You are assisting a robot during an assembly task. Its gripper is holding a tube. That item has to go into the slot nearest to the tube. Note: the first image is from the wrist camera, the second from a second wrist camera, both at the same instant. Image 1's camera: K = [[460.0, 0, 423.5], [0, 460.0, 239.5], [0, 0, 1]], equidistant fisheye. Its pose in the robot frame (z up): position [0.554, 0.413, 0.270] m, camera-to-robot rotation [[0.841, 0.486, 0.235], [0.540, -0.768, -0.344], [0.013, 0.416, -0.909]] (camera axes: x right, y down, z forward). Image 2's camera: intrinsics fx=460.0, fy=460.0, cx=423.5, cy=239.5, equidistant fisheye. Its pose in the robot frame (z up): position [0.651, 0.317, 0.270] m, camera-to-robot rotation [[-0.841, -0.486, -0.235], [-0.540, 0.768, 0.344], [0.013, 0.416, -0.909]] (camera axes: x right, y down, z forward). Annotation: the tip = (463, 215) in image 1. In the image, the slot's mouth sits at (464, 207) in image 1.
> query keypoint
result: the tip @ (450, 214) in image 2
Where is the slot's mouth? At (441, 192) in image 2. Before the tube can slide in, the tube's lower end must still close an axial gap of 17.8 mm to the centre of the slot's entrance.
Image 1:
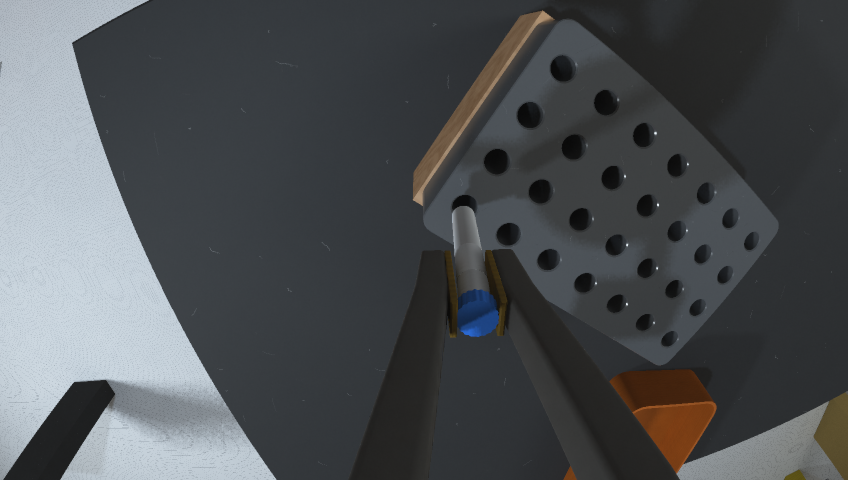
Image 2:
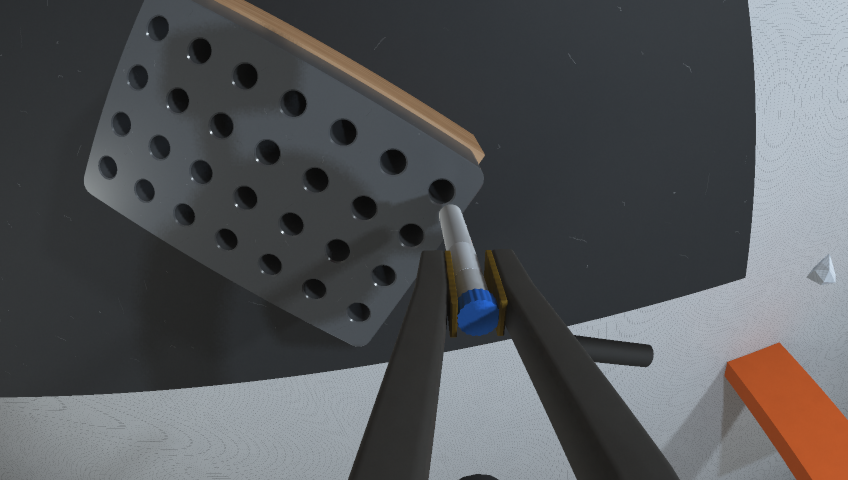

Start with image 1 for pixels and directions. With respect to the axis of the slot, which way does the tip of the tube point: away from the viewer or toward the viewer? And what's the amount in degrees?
Away, 1°
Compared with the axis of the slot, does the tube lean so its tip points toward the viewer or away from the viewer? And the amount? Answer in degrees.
Away, 1°
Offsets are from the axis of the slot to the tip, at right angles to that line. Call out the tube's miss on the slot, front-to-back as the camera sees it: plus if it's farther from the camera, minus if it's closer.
-3.8 mm
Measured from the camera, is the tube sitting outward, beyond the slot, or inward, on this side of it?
Inward
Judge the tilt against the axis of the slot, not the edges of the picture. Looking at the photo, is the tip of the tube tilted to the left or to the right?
To the right.
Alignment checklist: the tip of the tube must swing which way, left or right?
left
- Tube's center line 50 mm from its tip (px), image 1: (471, 277)
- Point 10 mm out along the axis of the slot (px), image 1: (467, 216)
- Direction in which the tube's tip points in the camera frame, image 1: [0.03, -0.41, 0.91]
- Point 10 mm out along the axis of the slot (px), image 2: (442, 200)
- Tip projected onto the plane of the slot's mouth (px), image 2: (447, 199)
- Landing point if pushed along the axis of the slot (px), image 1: (459, 200)
